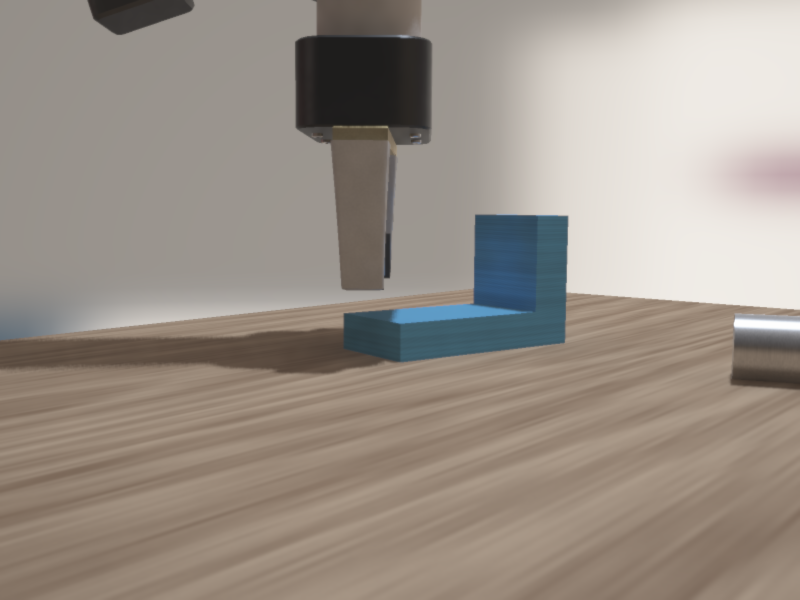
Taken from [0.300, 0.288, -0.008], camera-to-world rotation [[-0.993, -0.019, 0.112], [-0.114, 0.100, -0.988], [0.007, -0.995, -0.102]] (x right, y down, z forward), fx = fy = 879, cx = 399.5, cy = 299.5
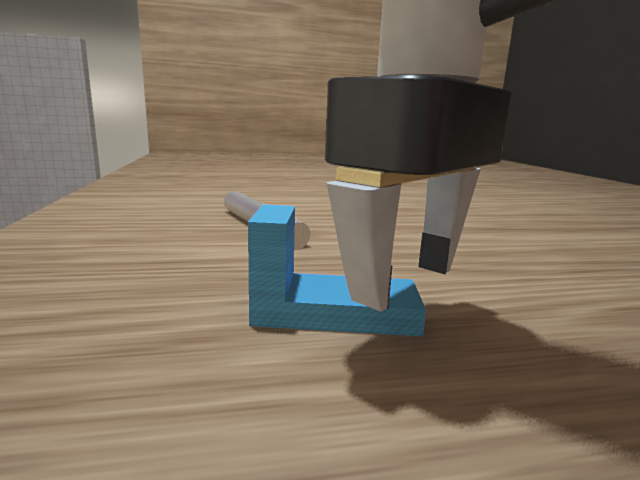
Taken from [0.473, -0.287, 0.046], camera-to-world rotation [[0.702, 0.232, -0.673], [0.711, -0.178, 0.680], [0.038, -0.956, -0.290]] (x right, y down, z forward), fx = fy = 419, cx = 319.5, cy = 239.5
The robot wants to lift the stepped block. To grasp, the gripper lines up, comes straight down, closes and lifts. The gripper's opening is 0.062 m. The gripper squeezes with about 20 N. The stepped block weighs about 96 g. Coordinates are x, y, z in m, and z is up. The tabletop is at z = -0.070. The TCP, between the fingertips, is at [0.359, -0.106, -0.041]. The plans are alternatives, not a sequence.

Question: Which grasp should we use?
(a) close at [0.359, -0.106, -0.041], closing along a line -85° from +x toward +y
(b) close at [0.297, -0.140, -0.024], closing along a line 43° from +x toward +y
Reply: (b)
